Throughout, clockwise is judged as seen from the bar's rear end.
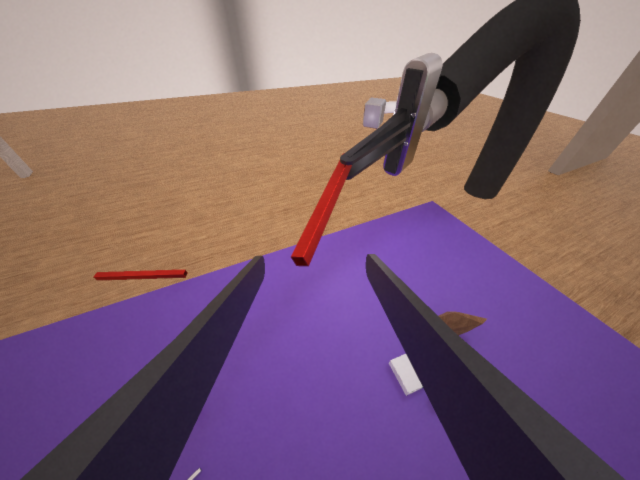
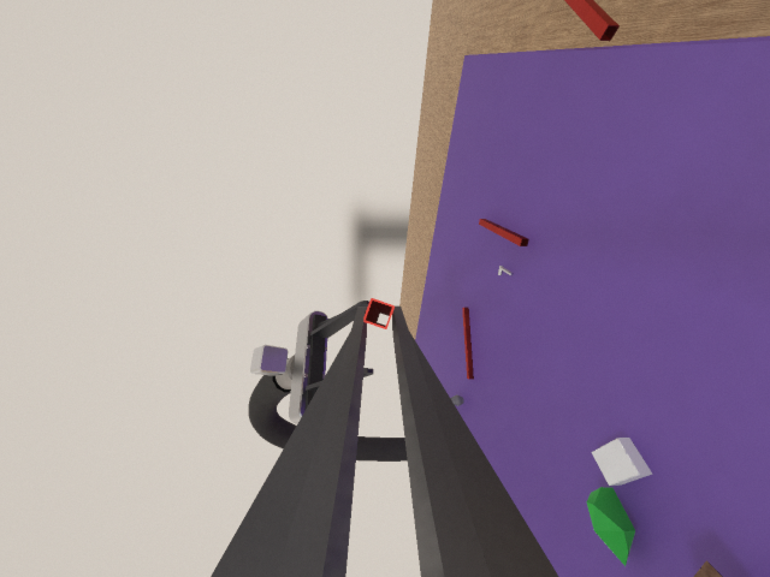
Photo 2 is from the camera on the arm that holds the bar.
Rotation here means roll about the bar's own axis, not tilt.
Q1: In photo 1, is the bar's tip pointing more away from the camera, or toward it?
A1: toward
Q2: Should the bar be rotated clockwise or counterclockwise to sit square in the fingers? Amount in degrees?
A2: counterclockwise, 20°
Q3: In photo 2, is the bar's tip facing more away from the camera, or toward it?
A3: away
